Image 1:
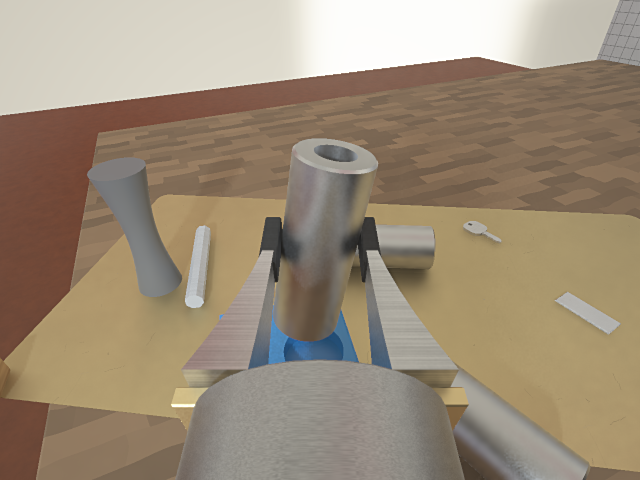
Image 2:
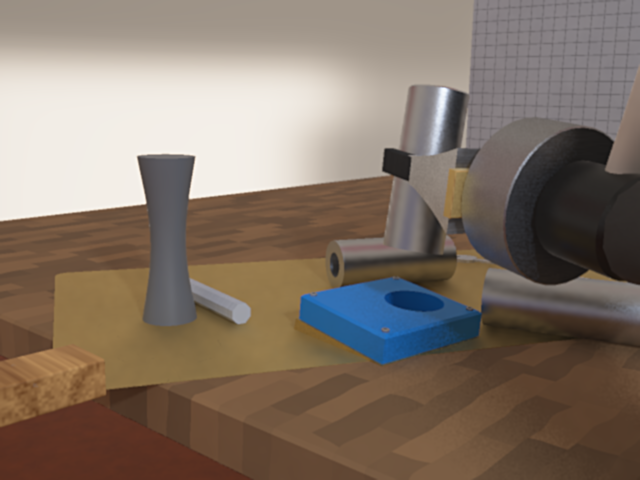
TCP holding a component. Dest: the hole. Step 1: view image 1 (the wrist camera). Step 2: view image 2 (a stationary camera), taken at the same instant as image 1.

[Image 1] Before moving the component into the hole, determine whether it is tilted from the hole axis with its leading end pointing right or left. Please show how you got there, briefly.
Leading end at (305, 315)
50 mm back along its center line: (318, 243)
If it were straight, that would be at (302, 251)
The difference has a component of 16.8 px right
At about 2.08 px/mm, that's 16.8 / 2.08 = 8.1 mm
Its rear end leans asin(8.1 / 50) = 9° that way, so its leading end points left
=> left

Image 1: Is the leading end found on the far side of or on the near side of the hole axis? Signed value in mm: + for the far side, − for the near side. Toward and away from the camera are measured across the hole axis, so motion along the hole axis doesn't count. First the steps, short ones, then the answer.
Image 1: leading end at (305, 315), hole at (313, 350)
Image 2: leading end at (412, 249), hole at (414, 300)
Let g be the gap along the axis, d the offset away from image 1's camera, and s the offset to the right in image 1
s ≈ -4.2 mm
In image 1 it looks 18.7 mm out along the axis: 0.52 g + 0.86 d + 0.01 s = 18.7
In image 2 it looks 30.8 mm out along the axis: 0.94 g + 0.26 d + 0.2 s = 30.8
Solving: g = 33.2 mm, d = 1.7 mm
=> +1.7

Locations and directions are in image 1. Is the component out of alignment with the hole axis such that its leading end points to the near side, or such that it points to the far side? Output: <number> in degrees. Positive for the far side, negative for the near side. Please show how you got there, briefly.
Leading end at (305, 315)
50 mm back along its center line: (318, 243)
If it were straight, that would be at (302, 251)
The difference has a component of 9.6 px to the far side
At about 1.42 px/mm, that's 9.6 / 1.42 = 6.8 mm
Its rear end leans asin(6.8 / 50) = 8° that way, so its leading end points to the near side
=> -8
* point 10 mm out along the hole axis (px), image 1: (313, 341)
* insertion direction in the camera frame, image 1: [0.00, 0.74, 0.67]
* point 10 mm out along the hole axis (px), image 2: (416, 285)
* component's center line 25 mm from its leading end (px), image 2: (419, 208)
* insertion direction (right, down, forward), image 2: [-0.08, 0.96, 0.26]
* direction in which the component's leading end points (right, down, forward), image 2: [-0.15, 0.99, 0.07]
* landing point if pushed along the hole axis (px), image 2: (406, 300)
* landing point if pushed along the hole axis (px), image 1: (306, 347)
